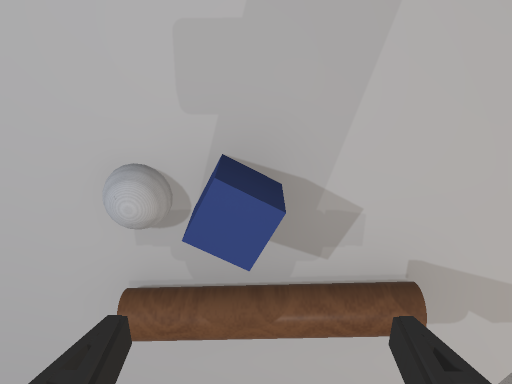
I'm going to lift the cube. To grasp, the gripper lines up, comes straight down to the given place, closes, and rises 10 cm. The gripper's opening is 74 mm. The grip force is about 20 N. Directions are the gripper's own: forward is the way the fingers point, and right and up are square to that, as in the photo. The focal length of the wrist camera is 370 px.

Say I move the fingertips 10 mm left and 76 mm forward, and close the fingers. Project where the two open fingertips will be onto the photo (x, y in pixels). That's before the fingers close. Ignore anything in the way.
[161, 213] and [317, 213]

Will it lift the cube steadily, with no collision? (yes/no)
yes
